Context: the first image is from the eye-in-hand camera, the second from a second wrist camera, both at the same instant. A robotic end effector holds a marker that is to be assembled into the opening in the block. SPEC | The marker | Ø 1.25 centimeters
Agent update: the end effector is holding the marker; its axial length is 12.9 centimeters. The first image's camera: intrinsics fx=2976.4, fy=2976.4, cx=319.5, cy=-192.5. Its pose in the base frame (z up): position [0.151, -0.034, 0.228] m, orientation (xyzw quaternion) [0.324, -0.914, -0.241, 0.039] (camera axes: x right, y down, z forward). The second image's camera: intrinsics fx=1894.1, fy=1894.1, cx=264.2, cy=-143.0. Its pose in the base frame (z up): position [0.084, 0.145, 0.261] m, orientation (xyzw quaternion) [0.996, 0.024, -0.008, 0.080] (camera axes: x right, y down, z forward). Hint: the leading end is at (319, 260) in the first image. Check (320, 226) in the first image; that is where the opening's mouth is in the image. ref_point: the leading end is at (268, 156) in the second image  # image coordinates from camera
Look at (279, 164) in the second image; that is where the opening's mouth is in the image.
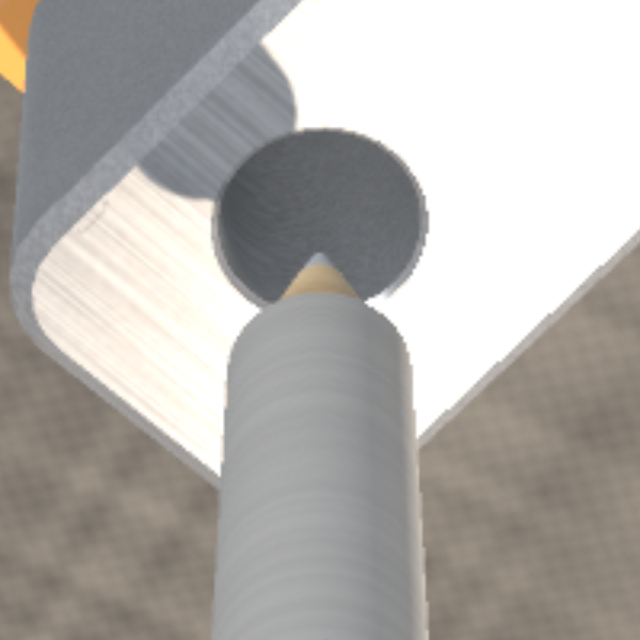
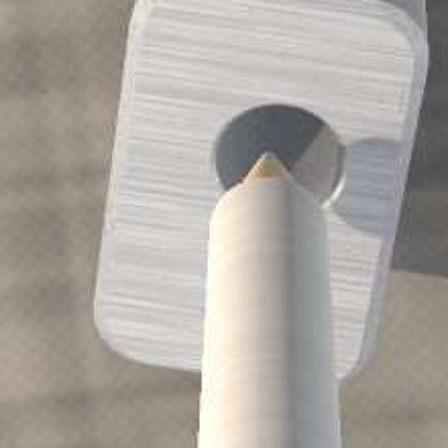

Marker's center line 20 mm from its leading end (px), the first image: (319, 404)
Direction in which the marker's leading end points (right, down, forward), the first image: [0.00, -0.33, 0.95]
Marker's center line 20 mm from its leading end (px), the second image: (268, 248)
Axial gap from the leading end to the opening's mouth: 1.3 mm
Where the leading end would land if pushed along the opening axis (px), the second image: (269, 150)
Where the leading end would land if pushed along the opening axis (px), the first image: (318, 252)
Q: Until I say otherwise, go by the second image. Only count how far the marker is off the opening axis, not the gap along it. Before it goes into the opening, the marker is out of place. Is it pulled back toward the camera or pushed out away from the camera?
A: Pulled back
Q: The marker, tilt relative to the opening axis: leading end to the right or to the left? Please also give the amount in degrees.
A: 3° left
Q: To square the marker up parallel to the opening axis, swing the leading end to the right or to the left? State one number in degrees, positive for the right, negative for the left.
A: 3
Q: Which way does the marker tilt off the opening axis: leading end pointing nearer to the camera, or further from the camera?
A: Further
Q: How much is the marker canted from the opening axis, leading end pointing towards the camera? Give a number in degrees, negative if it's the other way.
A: -2
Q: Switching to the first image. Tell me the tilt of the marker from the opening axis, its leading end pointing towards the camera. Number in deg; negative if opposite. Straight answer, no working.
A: -1
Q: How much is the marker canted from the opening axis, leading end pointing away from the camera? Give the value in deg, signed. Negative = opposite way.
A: 1
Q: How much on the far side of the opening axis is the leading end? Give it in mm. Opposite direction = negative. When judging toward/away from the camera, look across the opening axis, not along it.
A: 2.1
